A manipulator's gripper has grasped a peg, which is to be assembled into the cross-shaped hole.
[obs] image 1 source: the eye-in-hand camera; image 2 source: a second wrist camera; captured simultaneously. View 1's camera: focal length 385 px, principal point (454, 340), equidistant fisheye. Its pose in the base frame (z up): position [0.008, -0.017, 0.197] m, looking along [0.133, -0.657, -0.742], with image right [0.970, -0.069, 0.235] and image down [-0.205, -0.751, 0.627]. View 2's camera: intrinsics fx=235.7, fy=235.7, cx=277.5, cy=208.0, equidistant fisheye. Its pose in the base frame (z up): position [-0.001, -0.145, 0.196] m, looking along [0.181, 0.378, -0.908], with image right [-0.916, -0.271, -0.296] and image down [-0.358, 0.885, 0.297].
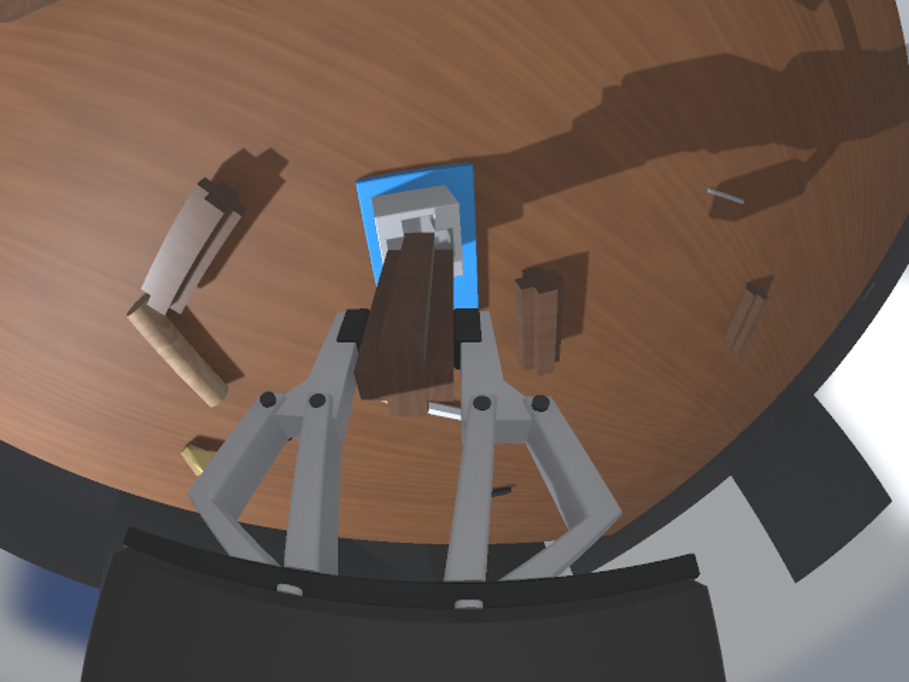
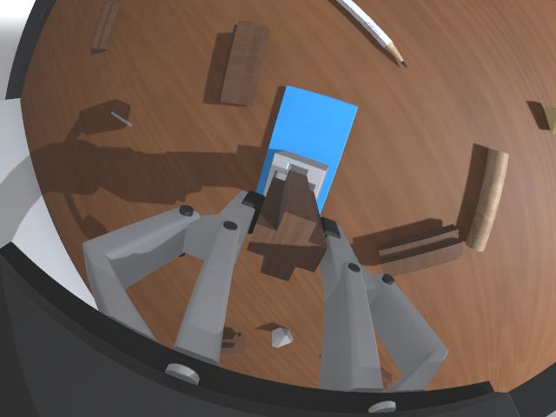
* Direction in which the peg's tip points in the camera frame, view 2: [0.07, -0.36, 0.93]
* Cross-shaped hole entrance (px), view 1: (421, 247)
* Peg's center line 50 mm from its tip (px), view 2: (288, 225)
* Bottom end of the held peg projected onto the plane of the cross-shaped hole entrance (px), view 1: (416, 248)
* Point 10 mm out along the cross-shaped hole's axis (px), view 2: (288, 189)
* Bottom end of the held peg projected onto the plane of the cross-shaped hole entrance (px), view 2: (295, 188)
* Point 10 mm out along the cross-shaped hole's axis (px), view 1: (425, 257)
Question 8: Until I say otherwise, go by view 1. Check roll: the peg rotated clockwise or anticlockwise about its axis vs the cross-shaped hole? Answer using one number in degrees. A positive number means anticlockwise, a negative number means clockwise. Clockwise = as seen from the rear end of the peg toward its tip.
-4
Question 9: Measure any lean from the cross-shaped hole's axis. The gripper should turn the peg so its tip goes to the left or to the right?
So the tip goes to the left.
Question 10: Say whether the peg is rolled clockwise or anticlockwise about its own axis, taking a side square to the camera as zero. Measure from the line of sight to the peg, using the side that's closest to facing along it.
Anticlockwise
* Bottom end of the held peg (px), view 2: (290, 192)
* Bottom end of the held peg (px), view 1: (421, 261)
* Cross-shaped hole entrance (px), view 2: (291, 186)
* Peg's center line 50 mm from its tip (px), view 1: (410, 338)
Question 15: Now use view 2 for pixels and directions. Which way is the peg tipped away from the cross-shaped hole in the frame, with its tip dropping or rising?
rising
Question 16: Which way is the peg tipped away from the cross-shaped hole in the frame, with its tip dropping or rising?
rising
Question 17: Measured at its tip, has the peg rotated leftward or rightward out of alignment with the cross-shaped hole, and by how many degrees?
Leftward, 13°
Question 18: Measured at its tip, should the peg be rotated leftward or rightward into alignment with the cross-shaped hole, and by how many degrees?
Rightward, 13°
